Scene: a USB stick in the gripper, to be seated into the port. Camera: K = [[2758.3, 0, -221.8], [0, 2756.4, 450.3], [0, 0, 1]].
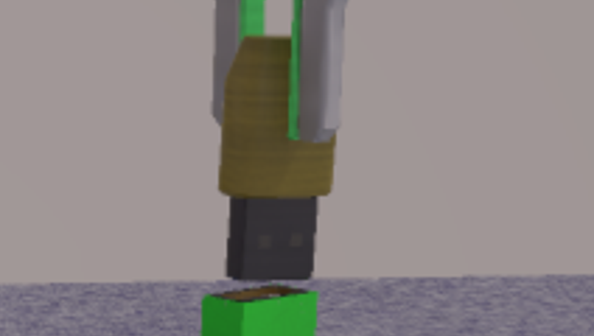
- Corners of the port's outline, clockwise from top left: (216, 295), (277, 286), (303, 291), (243, 300)
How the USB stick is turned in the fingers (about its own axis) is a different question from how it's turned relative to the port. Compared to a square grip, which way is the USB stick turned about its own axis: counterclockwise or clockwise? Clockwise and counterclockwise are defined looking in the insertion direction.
Clockwise
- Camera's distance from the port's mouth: 39.7 cm
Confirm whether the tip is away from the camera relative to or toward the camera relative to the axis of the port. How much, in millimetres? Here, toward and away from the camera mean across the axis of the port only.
Unclear from this view: probably between 1 mm toward and 9 mm away. I'd look again from closer, or from another side.
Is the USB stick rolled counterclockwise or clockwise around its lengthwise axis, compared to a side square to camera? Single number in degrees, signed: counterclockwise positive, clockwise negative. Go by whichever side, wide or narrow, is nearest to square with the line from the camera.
+33
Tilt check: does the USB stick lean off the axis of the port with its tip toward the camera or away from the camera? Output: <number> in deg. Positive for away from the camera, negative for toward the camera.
-1
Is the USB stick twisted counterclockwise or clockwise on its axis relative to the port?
Clockwise
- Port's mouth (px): (260, 293)
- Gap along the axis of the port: 2 mm
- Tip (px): (268, 278)
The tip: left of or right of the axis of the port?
Right
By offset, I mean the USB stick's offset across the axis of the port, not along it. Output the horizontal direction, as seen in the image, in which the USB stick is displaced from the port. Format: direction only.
right
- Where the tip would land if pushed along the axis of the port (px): (268, 291)
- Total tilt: 2°
